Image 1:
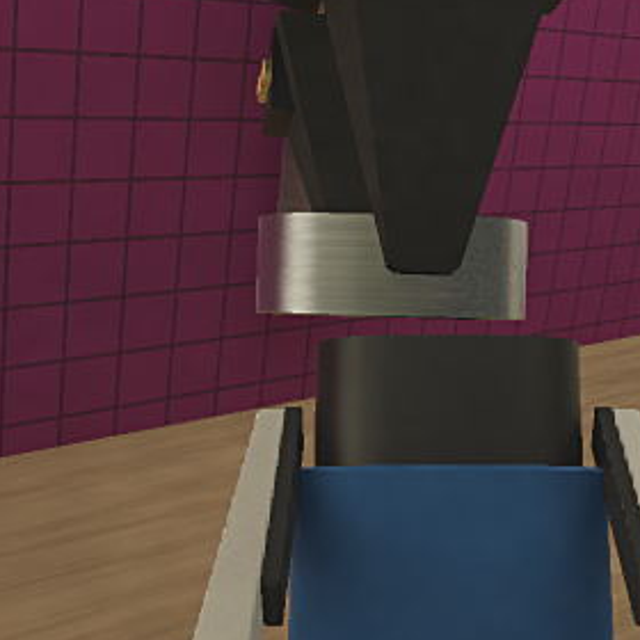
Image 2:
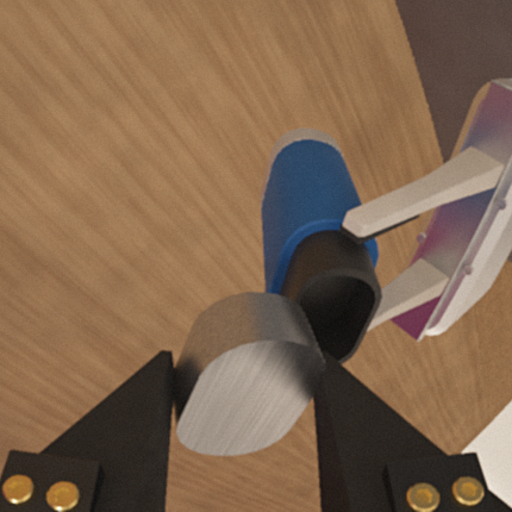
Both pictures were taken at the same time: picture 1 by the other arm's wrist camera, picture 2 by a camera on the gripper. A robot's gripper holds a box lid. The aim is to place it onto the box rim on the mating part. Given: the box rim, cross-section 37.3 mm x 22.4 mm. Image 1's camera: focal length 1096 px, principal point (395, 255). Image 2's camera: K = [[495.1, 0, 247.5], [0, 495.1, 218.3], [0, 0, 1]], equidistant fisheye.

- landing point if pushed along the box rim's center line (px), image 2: (237, 333)
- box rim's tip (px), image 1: (446, 347)
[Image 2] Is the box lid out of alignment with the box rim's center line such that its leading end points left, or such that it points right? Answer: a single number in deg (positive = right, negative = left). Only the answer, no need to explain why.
-11
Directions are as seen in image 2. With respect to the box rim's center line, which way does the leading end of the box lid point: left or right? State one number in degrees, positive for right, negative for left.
-11
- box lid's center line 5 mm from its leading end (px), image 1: (391, 285)
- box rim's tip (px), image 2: (329, 323)
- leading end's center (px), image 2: (237, 357)
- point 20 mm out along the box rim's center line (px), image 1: (445, 212)
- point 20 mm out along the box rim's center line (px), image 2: (339, 382)
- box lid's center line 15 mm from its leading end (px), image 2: (248, 403)
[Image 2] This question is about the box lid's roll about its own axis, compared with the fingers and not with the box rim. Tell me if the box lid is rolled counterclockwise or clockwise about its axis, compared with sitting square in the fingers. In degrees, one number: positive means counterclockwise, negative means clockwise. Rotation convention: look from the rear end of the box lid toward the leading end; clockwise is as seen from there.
-21
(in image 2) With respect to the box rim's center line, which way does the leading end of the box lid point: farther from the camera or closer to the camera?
closer
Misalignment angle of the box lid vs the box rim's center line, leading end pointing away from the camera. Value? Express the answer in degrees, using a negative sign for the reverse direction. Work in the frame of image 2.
-2
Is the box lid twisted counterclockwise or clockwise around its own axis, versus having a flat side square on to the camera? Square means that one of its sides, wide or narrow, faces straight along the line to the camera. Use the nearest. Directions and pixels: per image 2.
clockwise
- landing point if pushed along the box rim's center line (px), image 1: (390, 368)
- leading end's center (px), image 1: (390, 316)
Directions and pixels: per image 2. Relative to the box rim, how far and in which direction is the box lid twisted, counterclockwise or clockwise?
It's twisted 9° clockwise.
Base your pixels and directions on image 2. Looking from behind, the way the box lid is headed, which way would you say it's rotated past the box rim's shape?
Clockwise.
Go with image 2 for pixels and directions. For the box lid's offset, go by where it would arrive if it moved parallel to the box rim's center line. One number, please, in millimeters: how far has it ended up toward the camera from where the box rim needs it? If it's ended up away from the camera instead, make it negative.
-0.6 mm
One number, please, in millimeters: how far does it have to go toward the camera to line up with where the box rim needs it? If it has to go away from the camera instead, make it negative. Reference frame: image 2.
+0.6 mm
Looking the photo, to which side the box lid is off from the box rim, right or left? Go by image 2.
Left
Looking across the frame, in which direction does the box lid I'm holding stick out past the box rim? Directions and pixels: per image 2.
To the left.
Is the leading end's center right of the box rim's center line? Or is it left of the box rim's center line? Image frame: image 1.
left
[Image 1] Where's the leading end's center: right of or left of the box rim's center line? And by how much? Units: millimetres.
left, 8.7 mm
